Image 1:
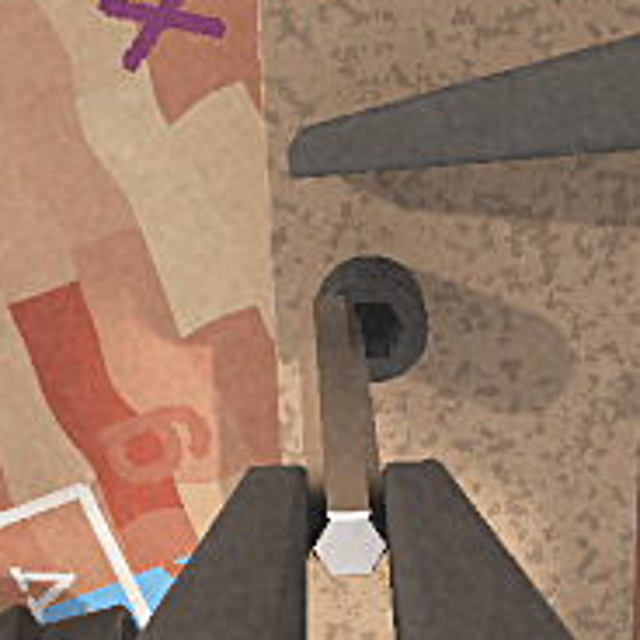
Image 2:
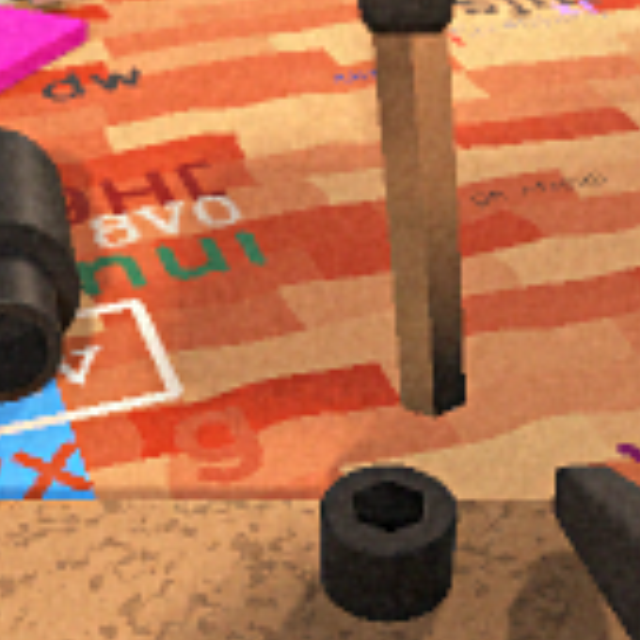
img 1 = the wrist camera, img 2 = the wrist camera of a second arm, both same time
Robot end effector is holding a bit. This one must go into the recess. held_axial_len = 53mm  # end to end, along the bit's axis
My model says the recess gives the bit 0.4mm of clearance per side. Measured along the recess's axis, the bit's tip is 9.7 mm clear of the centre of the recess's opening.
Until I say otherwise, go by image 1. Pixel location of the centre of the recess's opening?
[372, 330]
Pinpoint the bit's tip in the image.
[329, 321]
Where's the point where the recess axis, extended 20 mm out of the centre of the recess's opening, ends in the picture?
[378, 382]
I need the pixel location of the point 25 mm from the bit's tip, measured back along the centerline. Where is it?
[337, 410]
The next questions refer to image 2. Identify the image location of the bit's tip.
[432, 398]
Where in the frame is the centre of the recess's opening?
[389, 505]
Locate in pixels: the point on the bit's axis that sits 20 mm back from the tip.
[423, 225]
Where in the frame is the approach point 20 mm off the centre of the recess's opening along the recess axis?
[395, 342]
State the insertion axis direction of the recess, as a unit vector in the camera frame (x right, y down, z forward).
[0.05, 0.76, 0.65]
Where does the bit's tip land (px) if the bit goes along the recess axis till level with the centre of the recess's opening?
[428, 472]
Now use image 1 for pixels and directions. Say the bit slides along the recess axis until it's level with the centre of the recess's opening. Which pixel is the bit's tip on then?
[328, 298]
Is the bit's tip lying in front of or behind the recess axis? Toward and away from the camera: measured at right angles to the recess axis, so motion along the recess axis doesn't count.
in front
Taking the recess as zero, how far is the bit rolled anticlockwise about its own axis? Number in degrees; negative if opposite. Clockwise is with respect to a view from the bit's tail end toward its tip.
-0.2
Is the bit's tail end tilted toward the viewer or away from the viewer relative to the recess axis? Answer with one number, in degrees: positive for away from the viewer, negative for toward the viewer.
4.8
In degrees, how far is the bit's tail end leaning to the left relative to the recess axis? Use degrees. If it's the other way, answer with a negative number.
-1.0
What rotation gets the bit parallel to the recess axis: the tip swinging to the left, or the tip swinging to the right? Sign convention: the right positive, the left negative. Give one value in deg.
1.0
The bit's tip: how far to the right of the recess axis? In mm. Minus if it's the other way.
-5.0
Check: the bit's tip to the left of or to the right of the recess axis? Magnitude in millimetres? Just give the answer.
5.0 mm left
